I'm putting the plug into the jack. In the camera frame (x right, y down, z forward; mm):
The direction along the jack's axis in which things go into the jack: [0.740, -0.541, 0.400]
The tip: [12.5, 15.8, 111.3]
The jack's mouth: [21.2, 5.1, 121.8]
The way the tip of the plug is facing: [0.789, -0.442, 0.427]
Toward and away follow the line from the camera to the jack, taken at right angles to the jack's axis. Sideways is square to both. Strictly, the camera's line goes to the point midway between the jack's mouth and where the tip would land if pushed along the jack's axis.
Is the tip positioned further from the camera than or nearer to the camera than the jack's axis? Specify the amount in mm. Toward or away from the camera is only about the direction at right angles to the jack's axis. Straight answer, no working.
nearer, 4 mm
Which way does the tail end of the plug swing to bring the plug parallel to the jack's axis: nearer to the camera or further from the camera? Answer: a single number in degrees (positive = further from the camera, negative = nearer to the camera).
3
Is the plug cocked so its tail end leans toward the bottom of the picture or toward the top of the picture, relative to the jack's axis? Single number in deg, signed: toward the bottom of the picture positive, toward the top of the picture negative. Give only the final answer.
-6
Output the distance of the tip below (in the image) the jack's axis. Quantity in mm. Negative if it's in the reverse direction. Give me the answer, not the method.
4
